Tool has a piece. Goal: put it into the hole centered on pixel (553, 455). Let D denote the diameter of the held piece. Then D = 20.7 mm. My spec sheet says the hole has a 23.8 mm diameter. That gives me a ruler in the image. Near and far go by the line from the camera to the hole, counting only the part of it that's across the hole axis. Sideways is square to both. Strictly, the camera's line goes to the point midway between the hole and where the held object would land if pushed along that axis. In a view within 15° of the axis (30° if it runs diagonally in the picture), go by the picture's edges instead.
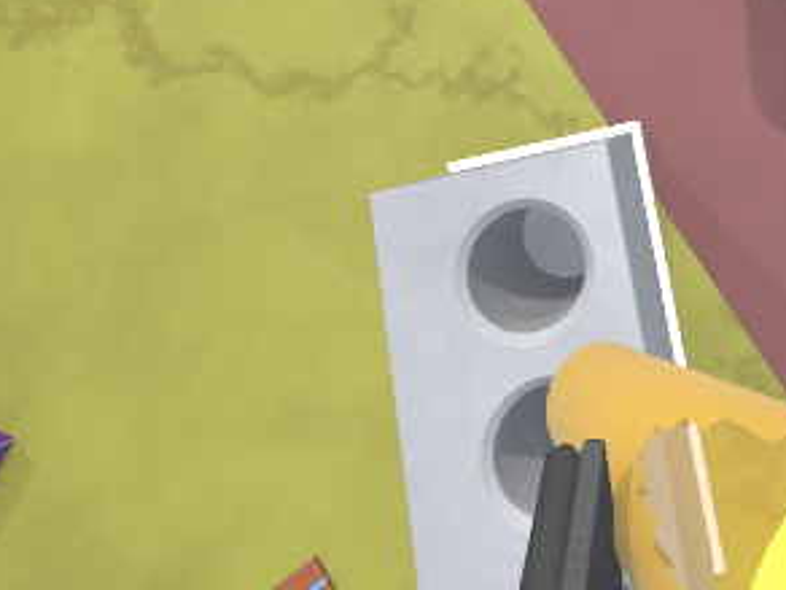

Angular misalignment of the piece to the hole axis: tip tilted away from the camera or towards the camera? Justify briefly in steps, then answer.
Tip at (601, 402)
50 mm back along its center line: (657, 451)
If it were straight, that would be at (552, 552)
The difference has a component of 123.5 px towards the camera
At about 8.72 px/mm, that's 123.5 / 8.72 = 14.2 mm
Its rear end leans asin(14.2 / 50) = 16° that way, so its tip points away from the camera
So: away
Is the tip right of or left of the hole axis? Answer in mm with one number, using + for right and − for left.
5.0
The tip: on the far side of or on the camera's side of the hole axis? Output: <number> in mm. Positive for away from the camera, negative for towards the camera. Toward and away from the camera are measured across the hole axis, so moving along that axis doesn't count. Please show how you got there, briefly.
Tip at (601, 402), hole at (553, 455)
Gap along the axis ≈ 3.2 mm
Pushed straight in, it lands at (603, 396)
Its miss has a component of 73.3 px towards the camera
Scale that way ≈ 5.8 px/mm
Offset = 73.3 / 5.8 = 12.6 mm
So: -12.6
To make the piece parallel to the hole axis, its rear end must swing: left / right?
left
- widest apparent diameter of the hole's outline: 140 px
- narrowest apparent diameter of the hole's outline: 124 px
